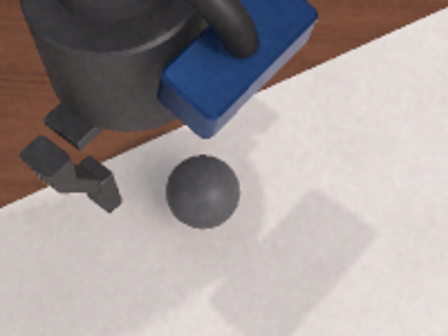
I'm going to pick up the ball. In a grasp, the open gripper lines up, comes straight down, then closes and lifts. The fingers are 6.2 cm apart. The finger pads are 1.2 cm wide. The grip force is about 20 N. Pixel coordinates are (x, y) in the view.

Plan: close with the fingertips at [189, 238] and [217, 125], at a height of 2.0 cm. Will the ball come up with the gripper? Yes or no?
Yes
